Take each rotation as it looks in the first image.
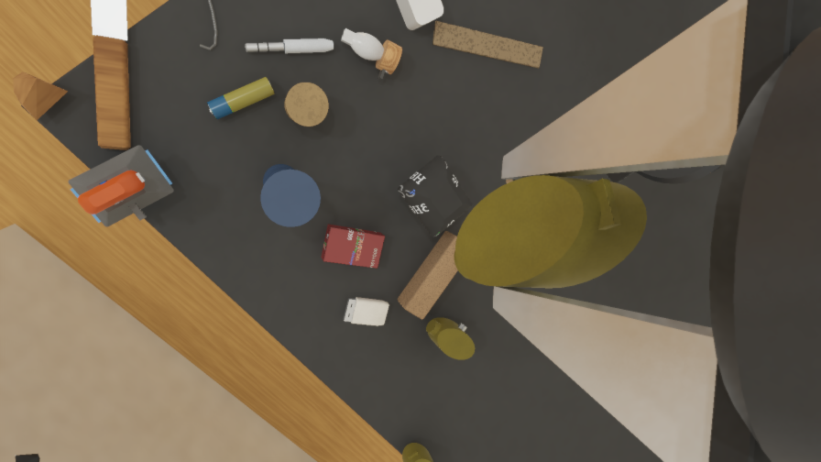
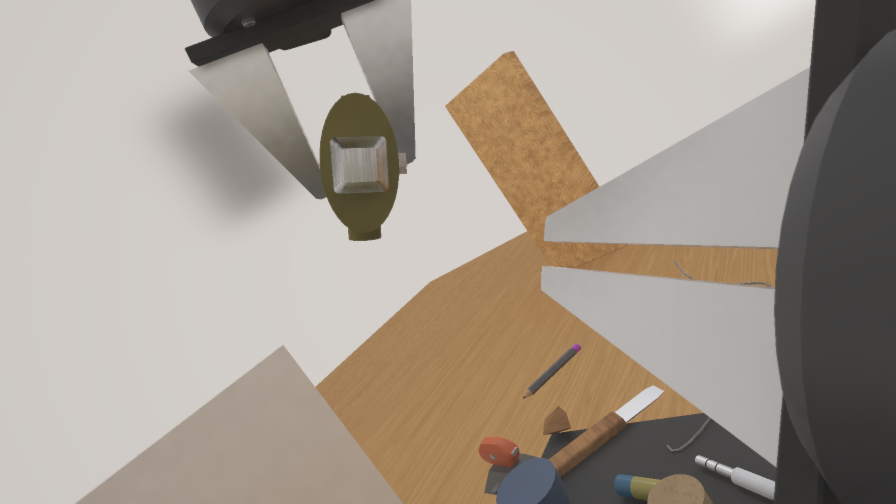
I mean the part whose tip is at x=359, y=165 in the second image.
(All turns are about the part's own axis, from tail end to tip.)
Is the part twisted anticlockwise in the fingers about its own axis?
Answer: yes
